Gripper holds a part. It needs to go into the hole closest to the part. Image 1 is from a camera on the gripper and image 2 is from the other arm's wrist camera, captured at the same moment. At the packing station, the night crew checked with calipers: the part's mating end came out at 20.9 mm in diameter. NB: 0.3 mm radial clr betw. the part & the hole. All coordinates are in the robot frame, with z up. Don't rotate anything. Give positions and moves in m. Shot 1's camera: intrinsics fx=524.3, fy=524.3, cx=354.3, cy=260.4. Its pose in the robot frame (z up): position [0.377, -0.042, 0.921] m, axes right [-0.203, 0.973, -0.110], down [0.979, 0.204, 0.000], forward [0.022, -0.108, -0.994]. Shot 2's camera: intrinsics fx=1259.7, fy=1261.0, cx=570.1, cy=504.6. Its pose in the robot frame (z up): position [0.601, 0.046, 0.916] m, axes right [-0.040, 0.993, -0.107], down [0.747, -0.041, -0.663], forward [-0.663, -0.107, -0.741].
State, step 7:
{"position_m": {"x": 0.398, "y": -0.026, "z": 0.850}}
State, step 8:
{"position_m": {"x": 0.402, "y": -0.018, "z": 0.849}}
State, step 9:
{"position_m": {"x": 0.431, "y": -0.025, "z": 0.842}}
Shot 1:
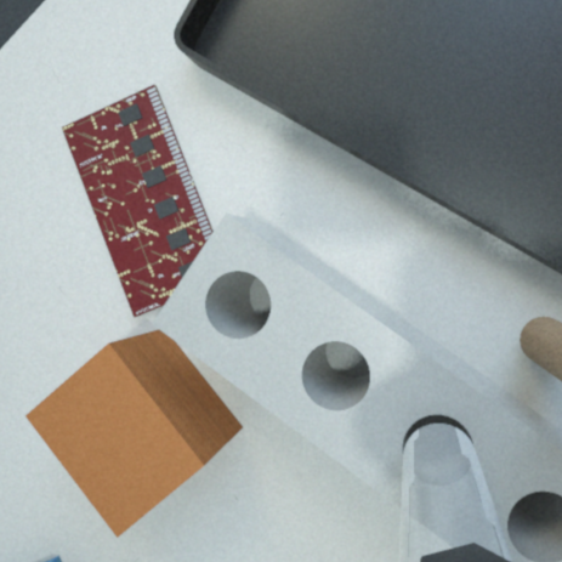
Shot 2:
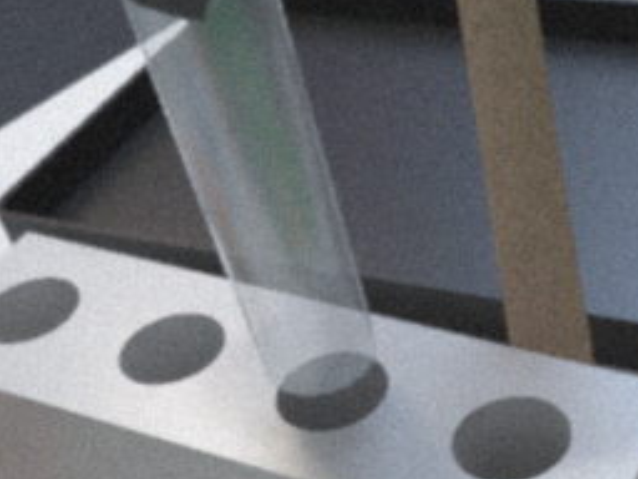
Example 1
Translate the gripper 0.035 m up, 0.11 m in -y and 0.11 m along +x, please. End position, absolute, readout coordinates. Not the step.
{"x": 0.541, "y": -0.135, "z": 0.877}

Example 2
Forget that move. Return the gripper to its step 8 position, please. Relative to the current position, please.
{"x": -0.029, "y": 0.007, "z": 0.007}
